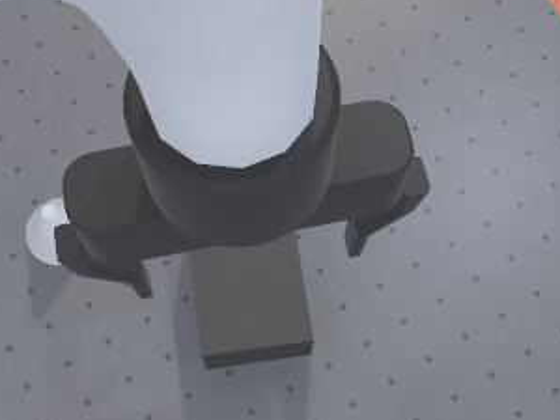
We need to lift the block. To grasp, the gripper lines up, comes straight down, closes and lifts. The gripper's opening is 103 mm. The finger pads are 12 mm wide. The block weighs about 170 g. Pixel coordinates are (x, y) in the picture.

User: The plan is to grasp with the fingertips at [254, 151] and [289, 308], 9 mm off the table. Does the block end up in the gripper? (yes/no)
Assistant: no
